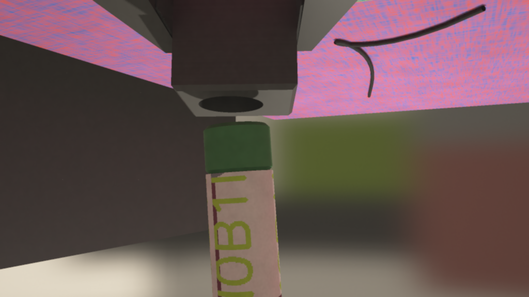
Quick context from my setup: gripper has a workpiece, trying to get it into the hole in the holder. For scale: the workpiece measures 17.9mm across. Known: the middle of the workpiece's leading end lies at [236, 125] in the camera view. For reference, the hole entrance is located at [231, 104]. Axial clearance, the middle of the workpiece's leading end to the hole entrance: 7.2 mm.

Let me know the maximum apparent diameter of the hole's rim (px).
65

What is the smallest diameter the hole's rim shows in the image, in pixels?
17

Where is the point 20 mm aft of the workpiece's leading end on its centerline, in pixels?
[241, 200]

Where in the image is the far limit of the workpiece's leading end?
[236, 129]

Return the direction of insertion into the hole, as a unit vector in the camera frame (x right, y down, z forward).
[-0.01, -0.99, 0.17]

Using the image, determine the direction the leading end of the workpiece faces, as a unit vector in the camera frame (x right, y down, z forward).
[-0.07, -0.99, 0.09]

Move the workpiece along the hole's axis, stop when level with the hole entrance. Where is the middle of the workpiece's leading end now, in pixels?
[236, 99]

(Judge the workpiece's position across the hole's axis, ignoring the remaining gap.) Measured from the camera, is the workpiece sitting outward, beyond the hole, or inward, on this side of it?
Inward

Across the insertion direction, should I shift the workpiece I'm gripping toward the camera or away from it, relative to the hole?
I should shift it away from the camera.

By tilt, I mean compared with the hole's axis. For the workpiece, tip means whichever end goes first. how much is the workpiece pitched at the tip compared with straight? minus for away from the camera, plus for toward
+4.4°

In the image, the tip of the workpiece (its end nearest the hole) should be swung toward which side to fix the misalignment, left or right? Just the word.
right

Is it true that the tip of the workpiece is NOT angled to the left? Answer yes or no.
no
